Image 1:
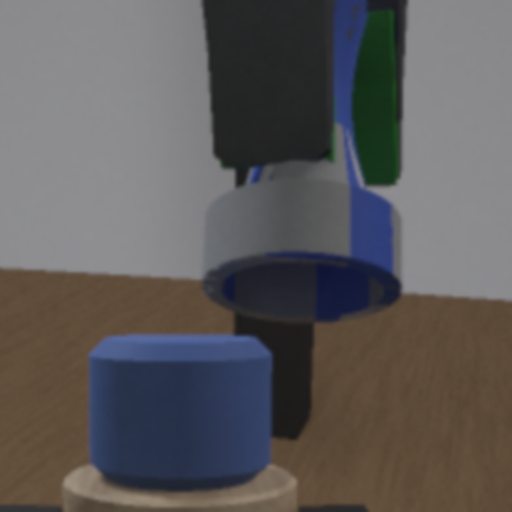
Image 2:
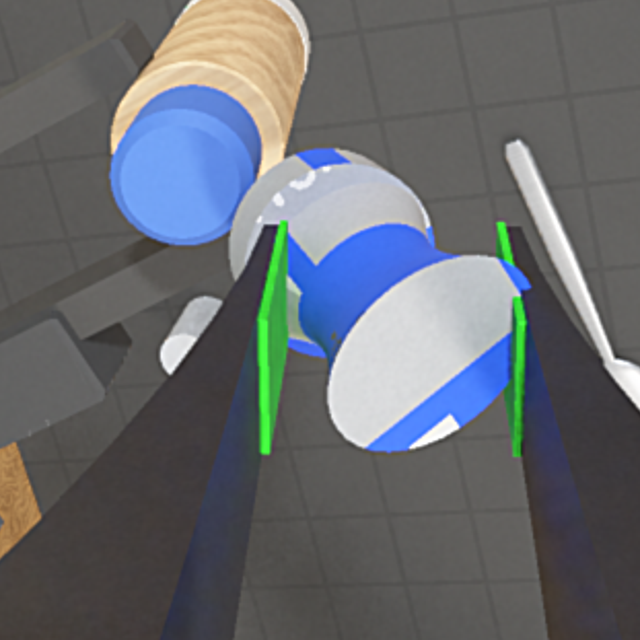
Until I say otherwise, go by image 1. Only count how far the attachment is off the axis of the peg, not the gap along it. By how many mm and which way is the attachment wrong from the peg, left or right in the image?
16 mm right
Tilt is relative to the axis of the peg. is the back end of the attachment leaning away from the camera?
yes
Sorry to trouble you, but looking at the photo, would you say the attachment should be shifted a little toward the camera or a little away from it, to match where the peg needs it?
toward
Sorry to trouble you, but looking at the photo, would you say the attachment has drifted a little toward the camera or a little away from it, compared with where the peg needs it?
away
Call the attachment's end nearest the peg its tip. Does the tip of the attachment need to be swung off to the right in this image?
Yes.
